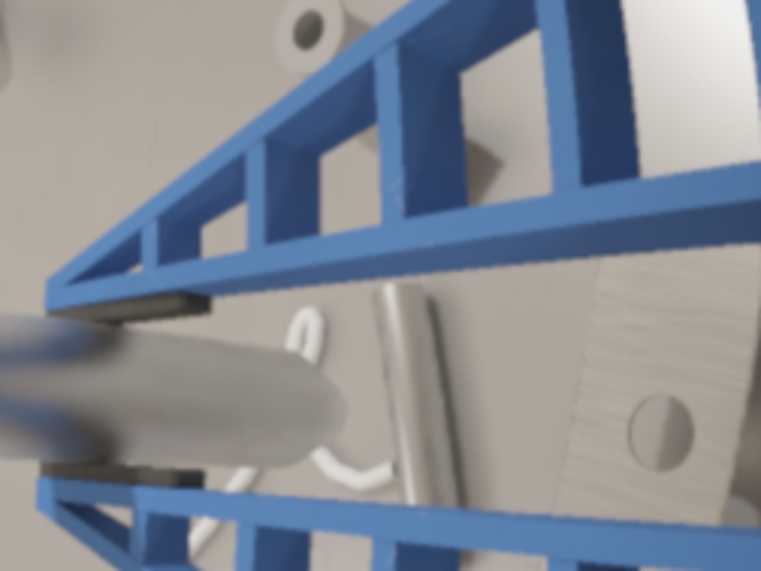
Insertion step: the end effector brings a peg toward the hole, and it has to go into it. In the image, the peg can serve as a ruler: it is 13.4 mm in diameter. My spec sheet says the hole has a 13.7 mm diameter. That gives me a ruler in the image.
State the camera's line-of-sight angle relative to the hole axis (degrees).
23°

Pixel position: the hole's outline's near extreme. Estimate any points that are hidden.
(694,437)

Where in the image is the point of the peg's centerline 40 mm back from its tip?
(41,388)

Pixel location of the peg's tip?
(327,412)

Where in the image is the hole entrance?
(660,433)

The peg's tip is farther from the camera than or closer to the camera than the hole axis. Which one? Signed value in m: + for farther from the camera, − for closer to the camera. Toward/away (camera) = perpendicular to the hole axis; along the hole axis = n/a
0.005

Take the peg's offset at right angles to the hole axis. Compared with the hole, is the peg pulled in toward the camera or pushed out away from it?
Pushed out

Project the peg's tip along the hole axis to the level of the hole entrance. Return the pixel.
(635,443)

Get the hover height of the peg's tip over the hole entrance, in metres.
0.089 m

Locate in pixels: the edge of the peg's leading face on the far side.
(306,410)
